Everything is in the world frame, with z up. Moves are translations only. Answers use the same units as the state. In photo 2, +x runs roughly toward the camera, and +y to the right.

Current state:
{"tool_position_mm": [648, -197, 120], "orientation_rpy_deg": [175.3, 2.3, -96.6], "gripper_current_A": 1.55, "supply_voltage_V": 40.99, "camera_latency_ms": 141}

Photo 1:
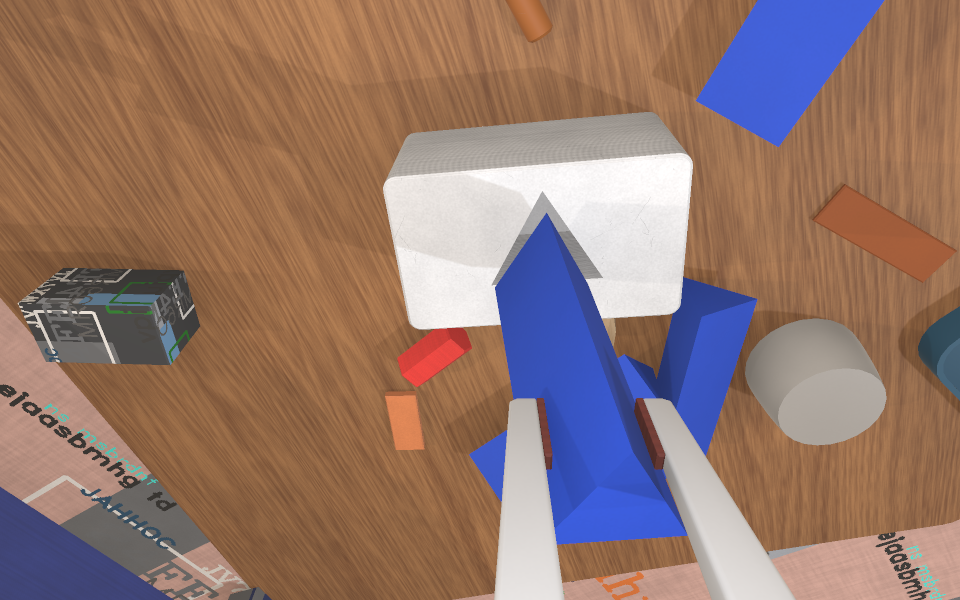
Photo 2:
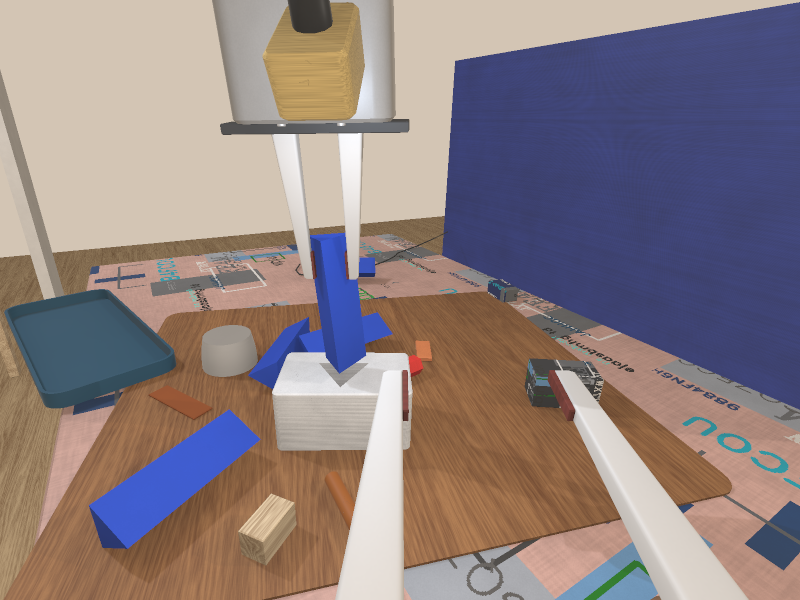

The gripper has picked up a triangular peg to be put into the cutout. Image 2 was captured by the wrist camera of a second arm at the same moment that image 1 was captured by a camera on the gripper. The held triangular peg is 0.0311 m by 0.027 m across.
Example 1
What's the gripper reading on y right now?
-197
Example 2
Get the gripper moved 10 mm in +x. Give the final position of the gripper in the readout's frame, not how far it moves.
[658, -197, 120]
